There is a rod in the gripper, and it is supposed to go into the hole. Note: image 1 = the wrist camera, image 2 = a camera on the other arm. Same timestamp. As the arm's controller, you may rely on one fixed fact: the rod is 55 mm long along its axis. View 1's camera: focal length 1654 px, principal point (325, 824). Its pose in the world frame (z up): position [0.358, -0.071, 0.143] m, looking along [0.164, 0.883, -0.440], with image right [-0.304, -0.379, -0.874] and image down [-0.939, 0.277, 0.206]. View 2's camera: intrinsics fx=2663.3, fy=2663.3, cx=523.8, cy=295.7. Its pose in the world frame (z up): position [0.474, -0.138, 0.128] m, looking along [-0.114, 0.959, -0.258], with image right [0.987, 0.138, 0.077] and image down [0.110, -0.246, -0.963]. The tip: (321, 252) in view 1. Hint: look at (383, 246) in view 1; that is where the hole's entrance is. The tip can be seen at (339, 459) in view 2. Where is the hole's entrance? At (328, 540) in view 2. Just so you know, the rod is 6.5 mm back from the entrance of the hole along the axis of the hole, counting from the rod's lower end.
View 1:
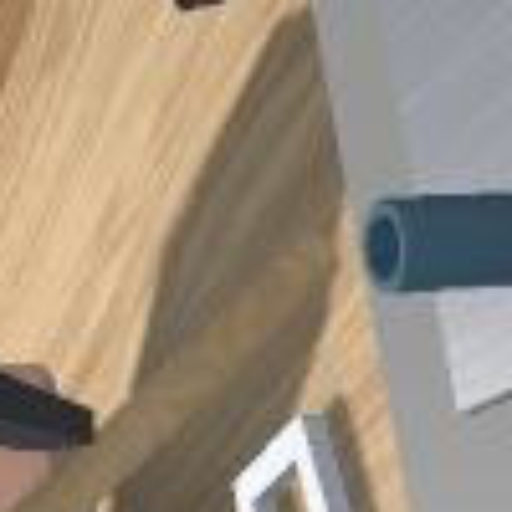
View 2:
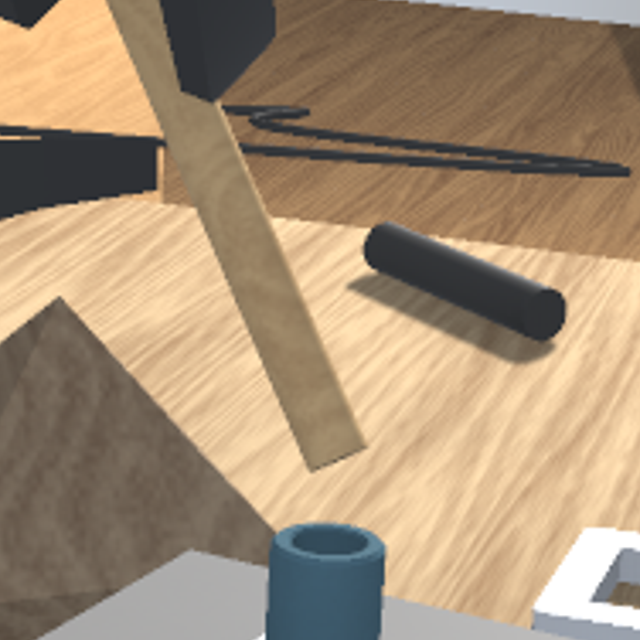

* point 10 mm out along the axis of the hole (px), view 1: (294, 252)
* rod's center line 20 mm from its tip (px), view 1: (182, 385)
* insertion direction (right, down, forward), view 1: [0.87, -0.21, 0.44]
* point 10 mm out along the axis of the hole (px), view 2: (336, 420)
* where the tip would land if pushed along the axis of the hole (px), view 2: (334, 537)
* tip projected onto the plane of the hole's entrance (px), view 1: (378, 249)

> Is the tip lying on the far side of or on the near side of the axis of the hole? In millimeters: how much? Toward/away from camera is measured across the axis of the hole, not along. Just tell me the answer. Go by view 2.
1 mm to the far side

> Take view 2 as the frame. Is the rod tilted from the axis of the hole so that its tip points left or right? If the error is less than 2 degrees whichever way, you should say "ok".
right

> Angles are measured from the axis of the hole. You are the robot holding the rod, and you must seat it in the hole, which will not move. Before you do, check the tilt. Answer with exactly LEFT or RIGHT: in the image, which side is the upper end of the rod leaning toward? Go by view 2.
LEFT

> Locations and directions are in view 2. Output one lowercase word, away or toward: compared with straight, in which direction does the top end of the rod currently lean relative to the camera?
away

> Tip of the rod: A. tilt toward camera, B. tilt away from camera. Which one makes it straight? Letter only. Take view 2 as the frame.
B
